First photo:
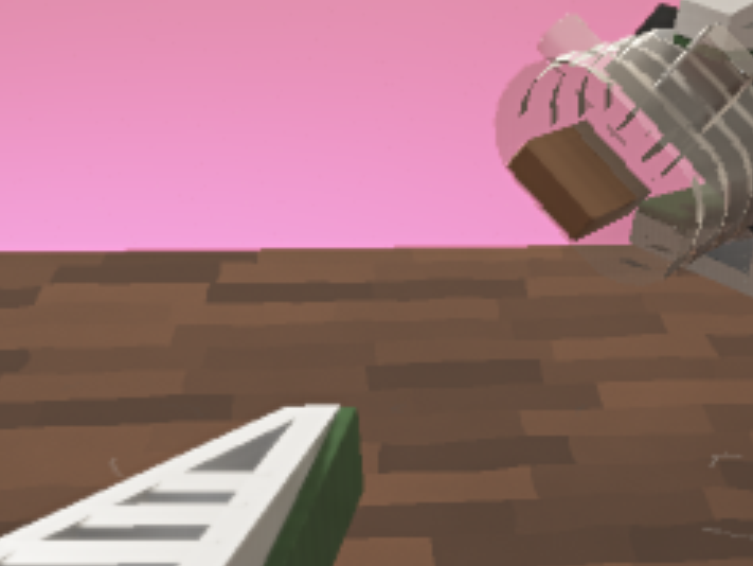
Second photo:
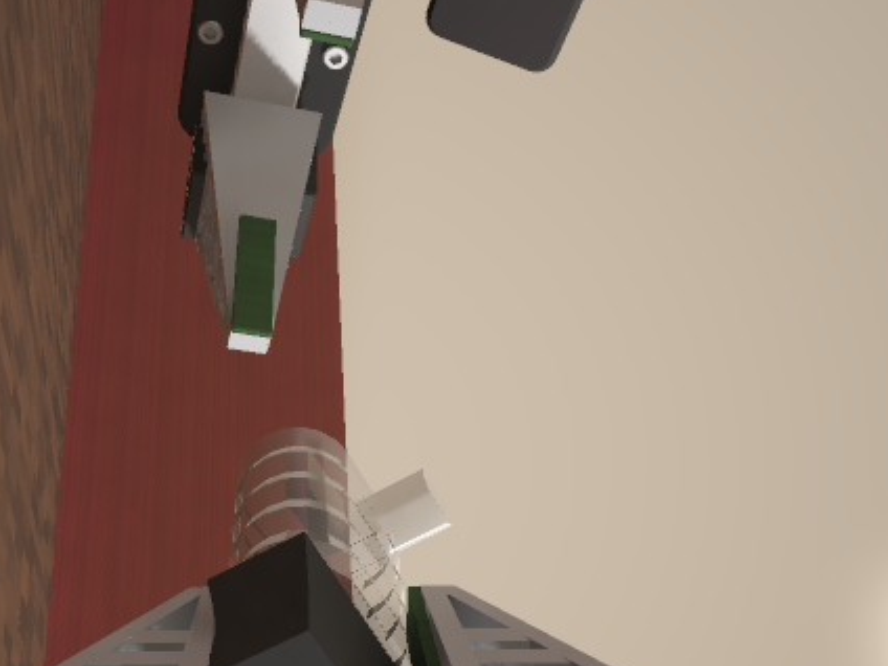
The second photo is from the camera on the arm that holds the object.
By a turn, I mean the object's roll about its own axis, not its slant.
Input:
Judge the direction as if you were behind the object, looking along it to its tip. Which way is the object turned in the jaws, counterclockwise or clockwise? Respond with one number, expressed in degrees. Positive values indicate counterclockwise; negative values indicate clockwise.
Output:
30

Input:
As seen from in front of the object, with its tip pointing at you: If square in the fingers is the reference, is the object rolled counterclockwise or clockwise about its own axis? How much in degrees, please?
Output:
Clockwise, 30°
